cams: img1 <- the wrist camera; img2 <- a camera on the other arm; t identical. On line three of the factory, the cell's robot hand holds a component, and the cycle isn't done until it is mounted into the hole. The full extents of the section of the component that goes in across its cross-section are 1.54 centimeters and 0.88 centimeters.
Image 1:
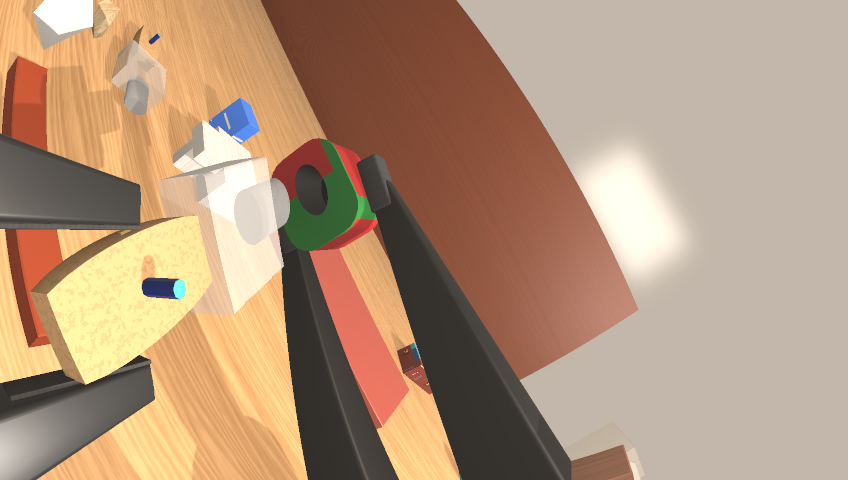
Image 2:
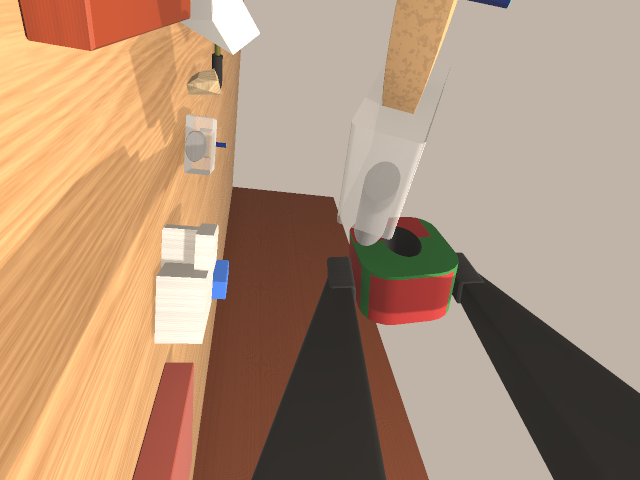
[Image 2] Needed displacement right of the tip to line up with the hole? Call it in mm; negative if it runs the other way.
+9.7

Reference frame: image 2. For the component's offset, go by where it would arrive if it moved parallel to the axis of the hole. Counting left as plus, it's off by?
9.7 mm

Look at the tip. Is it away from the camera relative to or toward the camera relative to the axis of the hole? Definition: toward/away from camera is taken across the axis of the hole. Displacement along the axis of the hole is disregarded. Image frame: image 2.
toward

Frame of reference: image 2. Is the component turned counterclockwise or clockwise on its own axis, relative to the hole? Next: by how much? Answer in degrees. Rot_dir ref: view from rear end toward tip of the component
clockwise, 28°

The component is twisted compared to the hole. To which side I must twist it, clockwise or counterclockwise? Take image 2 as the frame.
Counterclockwise

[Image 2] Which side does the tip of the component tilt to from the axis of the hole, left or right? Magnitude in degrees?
left, 9°

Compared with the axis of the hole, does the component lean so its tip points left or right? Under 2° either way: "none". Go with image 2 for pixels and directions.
left

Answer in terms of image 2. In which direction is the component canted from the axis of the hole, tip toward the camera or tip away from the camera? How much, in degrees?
away, 20°
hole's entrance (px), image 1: (310, 189)
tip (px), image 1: (277, 201)
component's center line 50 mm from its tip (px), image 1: (175, 259)
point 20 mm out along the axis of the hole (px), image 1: (269, 181)
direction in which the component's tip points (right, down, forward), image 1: [0.09, -0.31, 0.95]
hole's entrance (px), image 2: (401, 240)
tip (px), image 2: (369, 227)
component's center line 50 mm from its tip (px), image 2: (414, 60)
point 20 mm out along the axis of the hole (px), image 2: (408, 179)
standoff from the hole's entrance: 5.2 mm
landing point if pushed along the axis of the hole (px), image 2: (369, 241)
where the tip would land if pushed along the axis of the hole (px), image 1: (287, 203)

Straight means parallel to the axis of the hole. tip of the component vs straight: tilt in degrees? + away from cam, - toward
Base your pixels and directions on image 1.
+15°

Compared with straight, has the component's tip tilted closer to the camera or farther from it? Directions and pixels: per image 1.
Farther from the camera.
